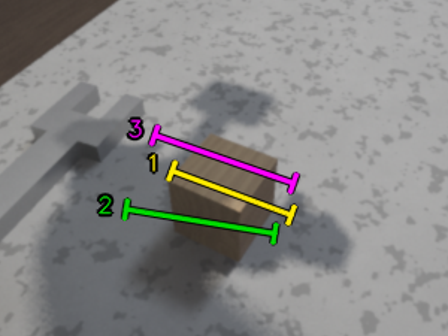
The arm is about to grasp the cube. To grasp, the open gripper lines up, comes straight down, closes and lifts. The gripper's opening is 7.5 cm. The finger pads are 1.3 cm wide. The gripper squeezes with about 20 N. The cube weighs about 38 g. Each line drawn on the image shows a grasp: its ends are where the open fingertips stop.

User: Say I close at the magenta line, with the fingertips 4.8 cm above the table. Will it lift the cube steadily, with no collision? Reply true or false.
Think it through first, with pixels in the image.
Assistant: Open fingertips: (154, 135) and (293, 183)
Way in: clear.
Between the pads: nothing. They close 0.8 cm short of it.
Answer: false
